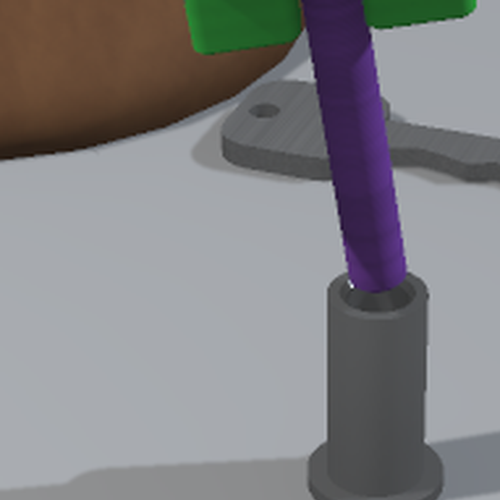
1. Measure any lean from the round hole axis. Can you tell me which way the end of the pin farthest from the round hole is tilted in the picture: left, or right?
Left
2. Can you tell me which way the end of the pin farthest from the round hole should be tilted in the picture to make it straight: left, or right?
Right
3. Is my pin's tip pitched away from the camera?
Yes.
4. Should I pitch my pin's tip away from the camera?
No.
